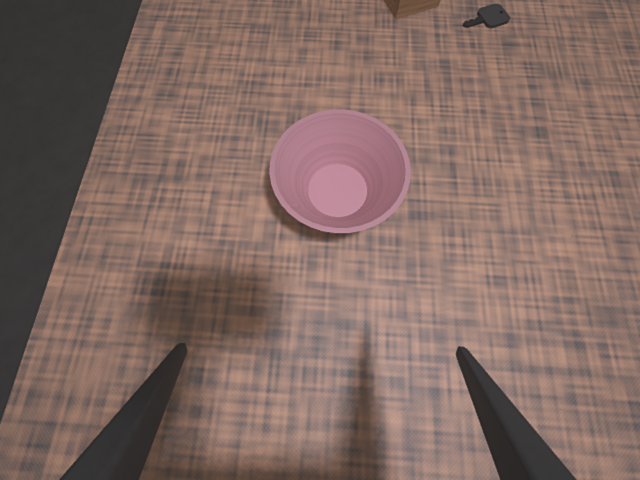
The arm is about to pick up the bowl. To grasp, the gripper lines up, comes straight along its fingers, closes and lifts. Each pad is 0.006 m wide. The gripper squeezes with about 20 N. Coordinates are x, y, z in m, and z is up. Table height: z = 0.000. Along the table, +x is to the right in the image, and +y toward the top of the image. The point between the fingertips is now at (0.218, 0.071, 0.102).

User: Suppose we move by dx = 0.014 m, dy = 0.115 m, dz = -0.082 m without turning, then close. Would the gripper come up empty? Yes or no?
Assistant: No

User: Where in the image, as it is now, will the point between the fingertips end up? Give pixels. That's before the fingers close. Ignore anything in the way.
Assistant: (340, 180)

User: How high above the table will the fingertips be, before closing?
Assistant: 0.020 m

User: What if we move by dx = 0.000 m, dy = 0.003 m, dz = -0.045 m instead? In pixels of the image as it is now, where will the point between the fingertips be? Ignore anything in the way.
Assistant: (321, 342)

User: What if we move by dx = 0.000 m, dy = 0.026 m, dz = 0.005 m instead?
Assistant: (321, 276)

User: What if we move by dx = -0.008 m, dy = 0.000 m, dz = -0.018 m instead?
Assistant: (302, 348)
